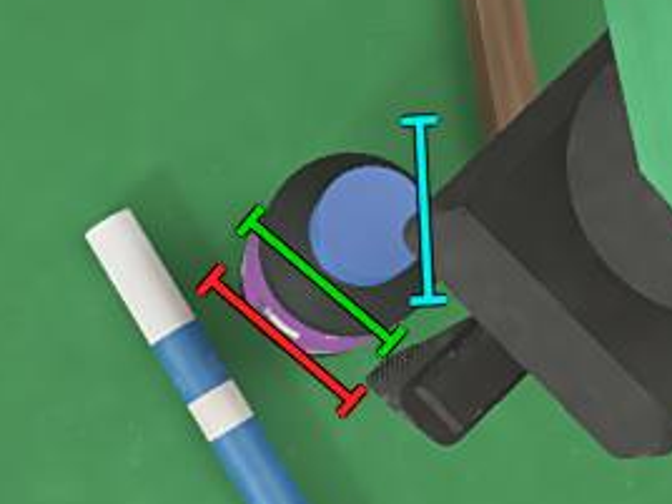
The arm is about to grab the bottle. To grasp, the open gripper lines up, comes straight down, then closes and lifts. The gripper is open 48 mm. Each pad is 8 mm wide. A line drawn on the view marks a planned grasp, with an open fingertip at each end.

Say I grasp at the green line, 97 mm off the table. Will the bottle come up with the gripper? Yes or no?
No
